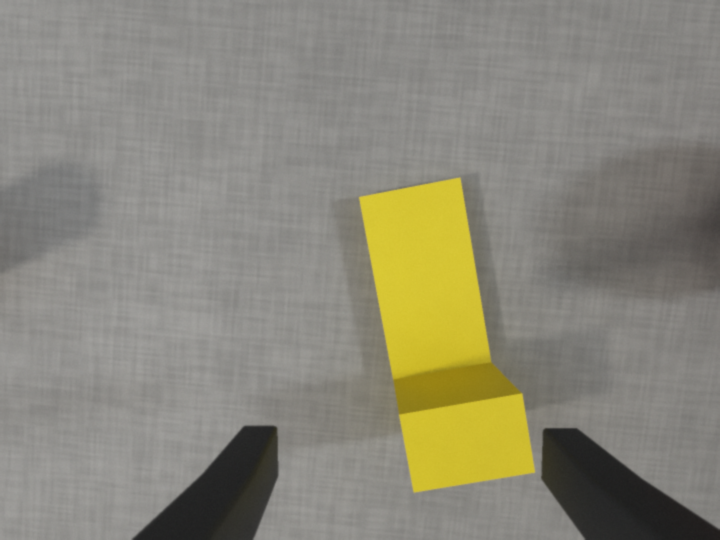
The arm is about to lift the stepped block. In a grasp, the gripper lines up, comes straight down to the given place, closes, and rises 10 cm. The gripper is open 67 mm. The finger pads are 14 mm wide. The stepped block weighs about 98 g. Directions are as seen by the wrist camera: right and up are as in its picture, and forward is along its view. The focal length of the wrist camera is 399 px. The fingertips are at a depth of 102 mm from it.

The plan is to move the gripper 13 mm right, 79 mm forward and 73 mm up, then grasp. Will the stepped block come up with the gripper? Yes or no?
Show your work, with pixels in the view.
Open fingertips: (343, 211) and (491, 210)
Their height above the table: 12 mm
Way in: clear.
Between the pads: nothing. They close 3 mm short of it.
Answer: No

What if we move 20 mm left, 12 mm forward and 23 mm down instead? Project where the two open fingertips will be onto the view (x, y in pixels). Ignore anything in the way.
(217, 514) and (453, 517)

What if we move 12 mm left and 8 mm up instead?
(231, 420) and (494, 422)
